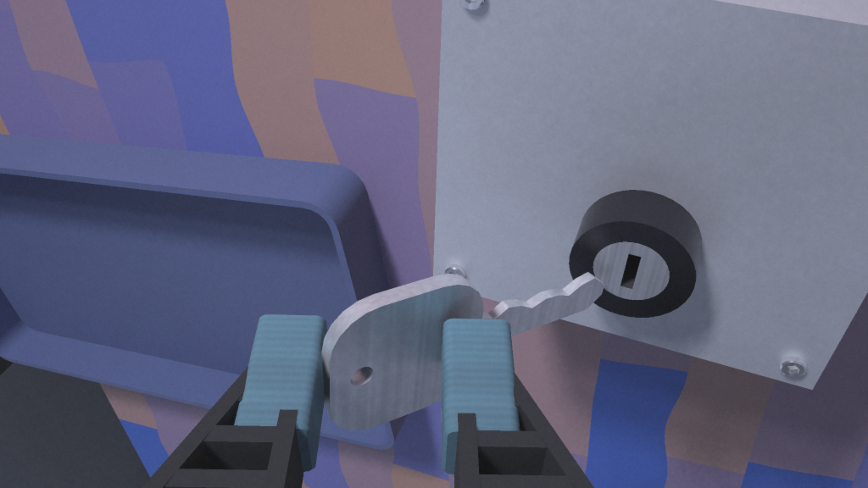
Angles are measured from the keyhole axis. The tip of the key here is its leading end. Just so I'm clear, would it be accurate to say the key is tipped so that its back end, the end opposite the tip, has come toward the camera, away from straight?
Yes

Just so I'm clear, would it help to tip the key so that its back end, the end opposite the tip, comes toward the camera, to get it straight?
No

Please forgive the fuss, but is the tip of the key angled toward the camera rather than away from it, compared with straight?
No

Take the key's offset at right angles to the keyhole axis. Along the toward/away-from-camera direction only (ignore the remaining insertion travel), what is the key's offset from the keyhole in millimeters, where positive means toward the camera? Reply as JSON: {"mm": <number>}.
{"mm": -3.4}

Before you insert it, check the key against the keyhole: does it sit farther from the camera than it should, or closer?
Farther

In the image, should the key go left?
No

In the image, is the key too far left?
Yes

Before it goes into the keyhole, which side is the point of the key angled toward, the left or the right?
It's angled toward the right.

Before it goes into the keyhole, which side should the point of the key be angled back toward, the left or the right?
It should be angled back toward the left.

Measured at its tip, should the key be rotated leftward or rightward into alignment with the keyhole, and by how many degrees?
Leftward, 40°
